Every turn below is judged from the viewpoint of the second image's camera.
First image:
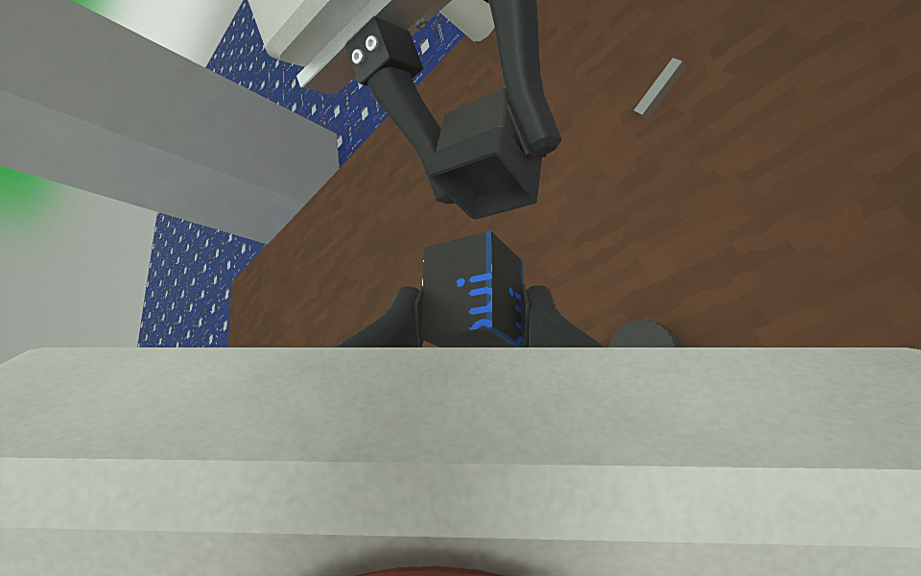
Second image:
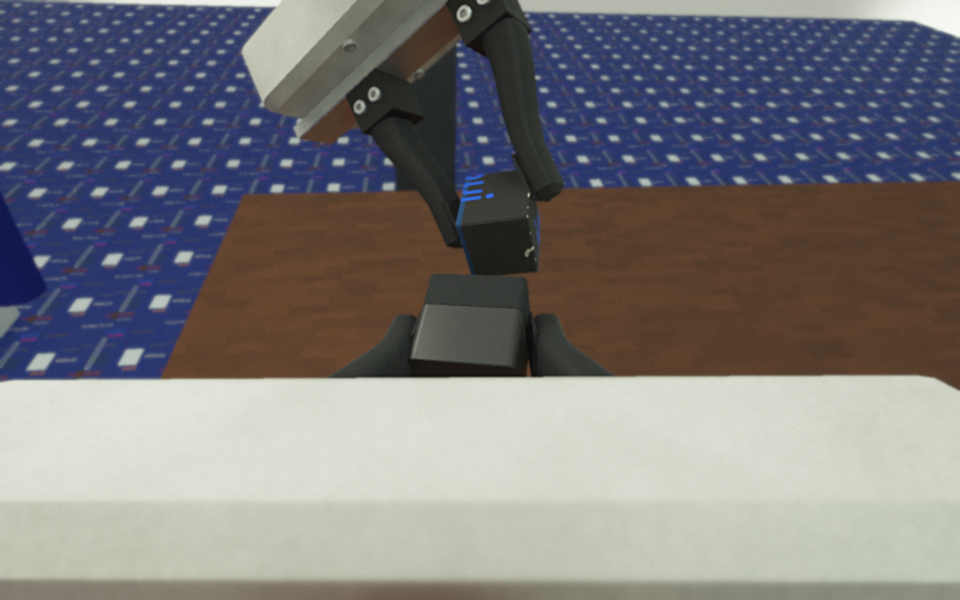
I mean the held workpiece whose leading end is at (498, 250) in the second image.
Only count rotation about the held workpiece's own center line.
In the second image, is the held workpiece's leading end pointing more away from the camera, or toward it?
Toward
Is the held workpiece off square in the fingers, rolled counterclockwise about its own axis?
No
